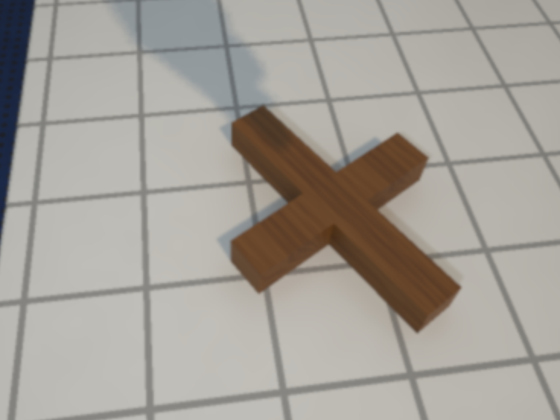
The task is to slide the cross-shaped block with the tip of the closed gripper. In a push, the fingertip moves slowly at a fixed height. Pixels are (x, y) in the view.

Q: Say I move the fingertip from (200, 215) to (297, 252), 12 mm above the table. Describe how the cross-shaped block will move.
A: It slides, and turns counterclockwise by about 20° (seen from above).
